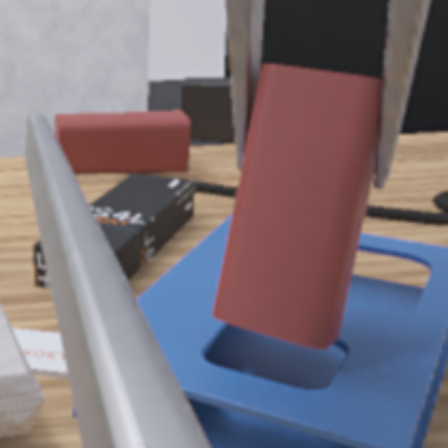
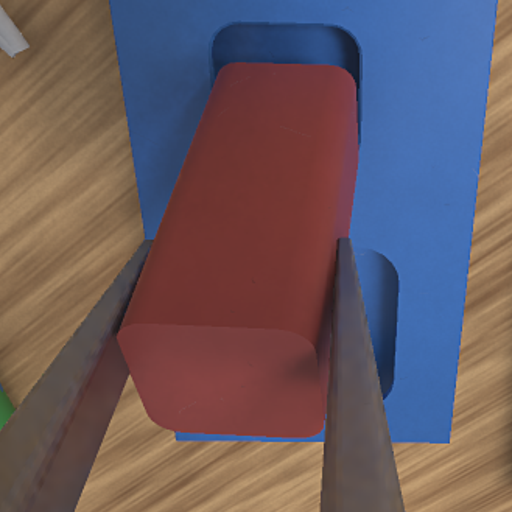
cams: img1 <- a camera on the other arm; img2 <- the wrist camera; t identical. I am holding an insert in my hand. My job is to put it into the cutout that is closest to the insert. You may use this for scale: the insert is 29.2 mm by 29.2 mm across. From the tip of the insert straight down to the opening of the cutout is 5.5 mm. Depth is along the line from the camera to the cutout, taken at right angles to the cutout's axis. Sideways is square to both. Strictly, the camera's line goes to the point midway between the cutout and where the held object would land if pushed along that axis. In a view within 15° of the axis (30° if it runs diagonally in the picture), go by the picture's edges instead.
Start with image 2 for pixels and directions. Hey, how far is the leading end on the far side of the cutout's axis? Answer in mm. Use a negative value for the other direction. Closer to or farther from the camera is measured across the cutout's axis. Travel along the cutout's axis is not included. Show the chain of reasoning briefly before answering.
Image 2: leading end at x=290, y=122, cutout at x=287, y=98
Image 1: leading end at x=275, y=325, cutout at x=275, y=350
Let g be the gap along the axis, d the offset away from image 2's camera, and s the offset to the right in image 2
s ≈ 2.0 mm
In image 2 it looks 4.8 mm out along the axis: 0.35 g + 0.94 d - 0.02 s = 4.8
In image 1 it looks 6.6 mm out along the axis: 0.89 g + 0.4 d + 0.22 s = 6.6
Solving: g = 5.5 mm, d = 3.1 mm
Answer: 3.1
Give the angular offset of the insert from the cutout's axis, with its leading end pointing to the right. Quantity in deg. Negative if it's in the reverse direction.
0
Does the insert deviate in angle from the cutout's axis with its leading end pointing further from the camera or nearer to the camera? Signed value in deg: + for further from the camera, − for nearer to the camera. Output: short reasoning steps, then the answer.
If it were straight, the insert would be seen about 22° from end-on
It's seen about 37° from end-on
Its tail end leans 37 - 22 = 15° further from the camera, so its leading end points nearer to the camera
Answer: -15
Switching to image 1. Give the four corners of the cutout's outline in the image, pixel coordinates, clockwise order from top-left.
x=234, y=314, x=352, y=341, x=324, y=394, x=196, y=359
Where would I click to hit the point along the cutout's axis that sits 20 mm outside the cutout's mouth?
x=279, y=280
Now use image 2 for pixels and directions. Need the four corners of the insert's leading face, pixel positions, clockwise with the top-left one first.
x=212, y=61, x=355, y=65, x=359, y=177, x=233, y=172
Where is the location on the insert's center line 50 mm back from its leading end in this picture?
x=248, y=297
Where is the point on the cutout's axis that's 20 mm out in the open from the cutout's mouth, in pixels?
x=278, y=133
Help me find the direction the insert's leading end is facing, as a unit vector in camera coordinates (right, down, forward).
[0.06, -0.72, 0.69]
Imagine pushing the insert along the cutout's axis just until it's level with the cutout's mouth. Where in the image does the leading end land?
x=292, y=113
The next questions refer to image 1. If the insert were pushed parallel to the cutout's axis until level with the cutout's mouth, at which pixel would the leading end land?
x=274, y=343
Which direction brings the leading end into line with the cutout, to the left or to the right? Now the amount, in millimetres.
Right, 0.3 mm
